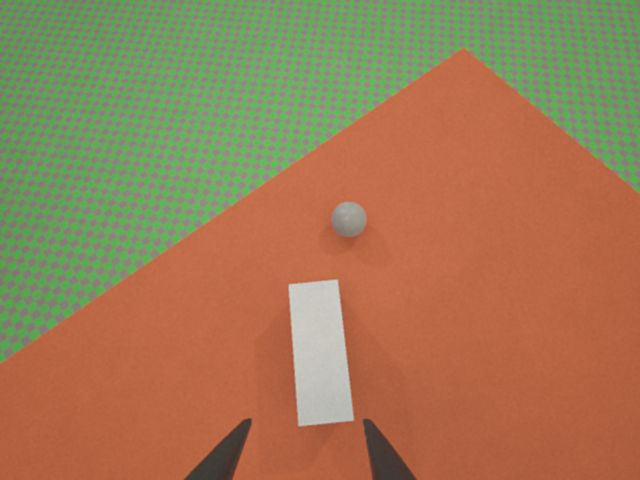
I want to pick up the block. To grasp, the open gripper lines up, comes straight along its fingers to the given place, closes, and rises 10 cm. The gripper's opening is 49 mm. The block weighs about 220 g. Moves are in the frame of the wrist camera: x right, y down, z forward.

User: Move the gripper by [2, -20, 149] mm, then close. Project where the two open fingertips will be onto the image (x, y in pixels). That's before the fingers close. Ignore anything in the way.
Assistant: [288, 306] and [343, 306]

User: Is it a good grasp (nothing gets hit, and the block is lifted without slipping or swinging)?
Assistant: Yes.
